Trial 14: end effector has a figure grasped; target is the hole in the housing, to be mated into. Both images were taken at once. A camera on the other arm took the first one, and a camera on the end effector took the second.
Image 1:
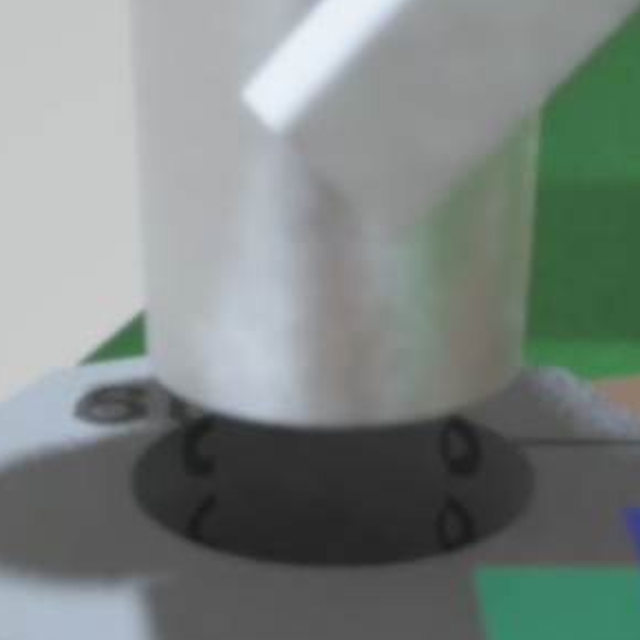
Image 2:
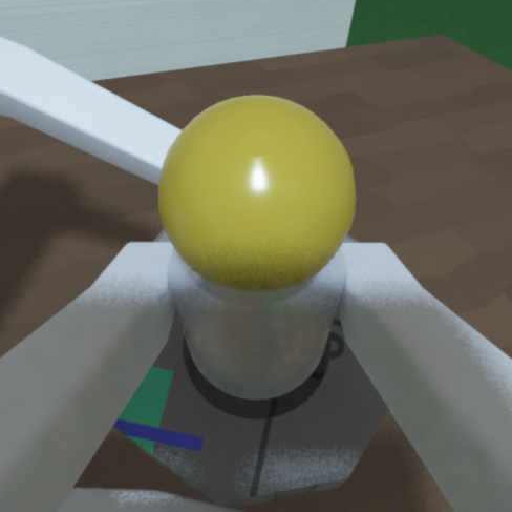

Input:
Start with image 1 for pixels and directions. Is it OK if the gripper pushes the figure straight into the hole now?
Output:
Yes. It's lined up and straight, so push it straight in.
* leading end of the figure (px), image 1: (334, 358)
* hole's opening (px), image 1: (333, 472)
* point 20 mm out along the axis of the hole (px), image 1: (335, 183)
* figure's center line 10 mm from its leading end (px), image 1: (335, 210)
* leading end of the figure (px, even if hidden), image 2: (256, 330)
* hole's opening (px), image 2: (256, 343)
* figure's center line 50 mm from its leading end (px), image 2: (257, 200)
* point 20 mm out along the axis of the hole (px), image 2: (256, 309)
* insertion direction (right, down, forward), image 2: [-0.02, 0.43, 0.90]
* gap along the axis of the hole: 8.3 mm
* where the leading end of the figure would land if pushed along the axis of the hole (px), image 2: (256, 343)
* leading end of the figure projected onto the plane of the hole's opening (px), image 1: (333, 472)
